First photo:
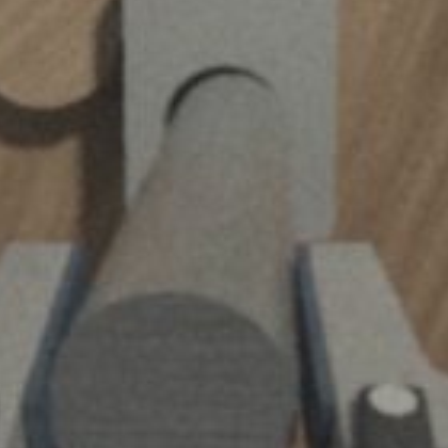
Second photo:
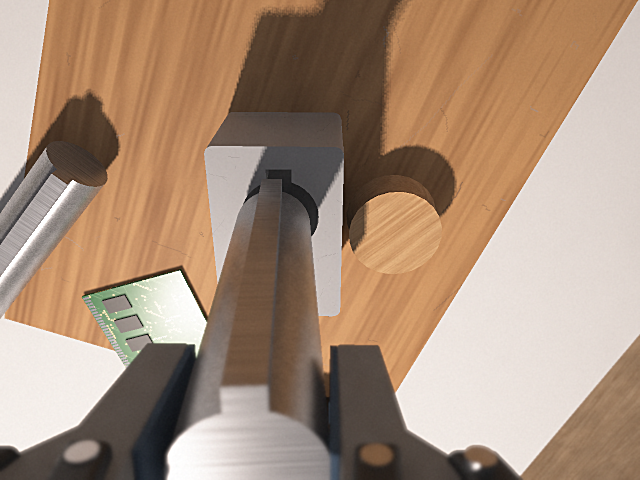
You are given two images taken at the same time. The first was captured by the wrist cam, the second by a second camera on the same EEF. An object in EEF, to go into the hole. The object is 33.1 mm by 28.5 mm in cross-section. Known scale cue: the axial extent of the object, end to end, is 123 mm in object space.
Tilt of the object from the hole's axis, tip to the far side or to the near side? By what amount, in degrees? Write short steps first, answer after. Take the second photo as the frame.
Tip at (273,226)
50 mm back along its center line: (267,284)
If it were straight, that would be at (258,300)
The difference has a component of 16.8 px to the near side
At about 2.75 px/mm, that's 16.8 / 2.75 = 6.1 mm
Its tail end leans asin(6.1 / 50) = 7° that way, so its tip points to the far side
=> far side, 7°

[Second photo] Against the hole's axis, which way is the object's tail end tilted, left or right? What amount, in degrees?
right, 2°

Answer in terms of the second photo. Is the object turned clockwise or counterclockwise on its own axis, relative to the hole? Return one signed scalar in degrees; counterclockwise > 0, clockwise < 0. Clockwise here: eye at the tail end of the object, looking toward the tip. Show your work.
Across its tip, its midline runs from (236,226) to (309,225)
Matched to the hole, that would run from (236,226) to (309,225)
So it's rolled about 0°
=> 0
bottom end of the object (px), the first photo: (232,132)
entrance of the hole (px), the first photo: (224,127)
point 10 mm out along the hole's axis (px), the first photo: (224,133)
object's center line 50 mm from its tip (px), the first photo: (217,198)
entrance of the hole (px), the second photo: (280,216)
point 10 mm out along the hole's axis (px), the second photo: (278,227)
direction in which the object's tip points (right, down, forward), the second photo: [-0.06, -0.36, 0.93]
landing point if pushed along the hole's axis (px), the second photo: (275,216)
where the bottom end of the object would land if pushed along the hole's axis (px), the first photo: (232,127)

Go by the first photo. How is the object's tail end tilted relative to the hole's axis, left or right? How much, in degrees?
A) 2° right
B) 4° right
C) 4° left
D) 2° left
C

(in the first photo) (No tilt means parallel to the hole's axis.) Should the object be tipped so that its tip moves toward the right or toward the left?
Its tip should move toward the left.
